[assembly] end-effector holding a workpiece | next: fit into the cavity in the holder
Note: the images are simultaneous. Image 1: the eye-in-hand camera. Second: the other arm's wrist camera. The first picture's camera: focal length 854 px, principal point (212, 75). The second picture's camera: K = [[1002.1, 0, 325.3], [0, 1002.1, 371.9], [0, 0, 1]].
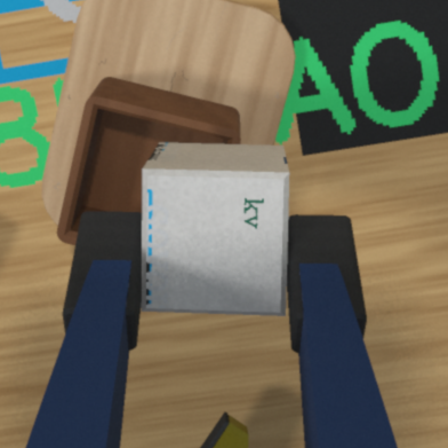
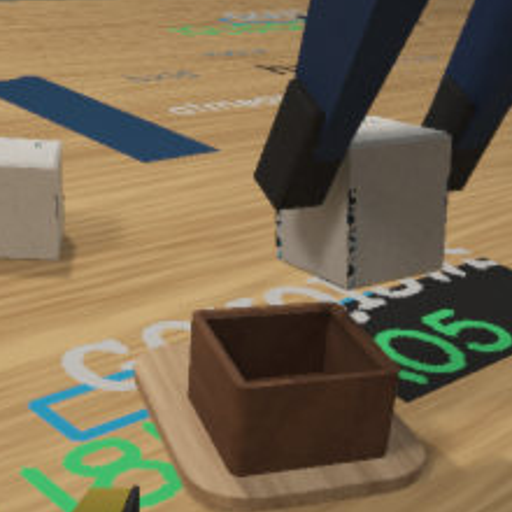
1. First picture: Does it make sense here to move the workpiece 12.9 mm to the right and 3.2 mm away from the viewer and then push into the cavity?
Not yet. That move goes the wrong way. Swing the workpiece's back end 2 degrees to the right and 7 degrees away from the viewer, pivoting on its leading end. Turn it 13 degrees clockwise, as seen from its back end. Move the workpiece 12.9 mm to the left and 3.2 mm away from the viewer. Then guide it straight in.
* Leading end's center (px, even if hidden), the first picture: (220, 204)
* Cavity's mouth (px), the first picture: (147, 187)
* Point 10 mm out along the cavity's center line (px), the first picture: (141, 207)
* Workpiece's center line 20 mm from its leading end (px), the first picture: (215, 237)
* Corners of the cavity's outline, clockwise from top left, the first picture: (97, 109), (227, 141), (196, 262), (69, 232)
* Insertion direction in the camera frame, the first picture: [0.02, -0.21, 0.98]
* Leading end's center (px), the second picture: (358, 266)
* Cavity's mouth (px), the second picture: (293, 340)
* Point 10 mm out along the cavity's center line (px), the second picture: (298, 286)
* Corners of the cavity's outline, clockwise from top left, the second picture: (205, 315), (330, 306), (386, 367), (248, 380)
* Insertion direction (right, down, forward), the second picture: [-0.11, 0.88, 0.47]
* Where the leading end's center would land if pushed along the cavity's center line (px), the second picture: (350, 324)
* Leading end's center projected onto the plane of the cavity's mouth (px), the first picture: (221, 182)
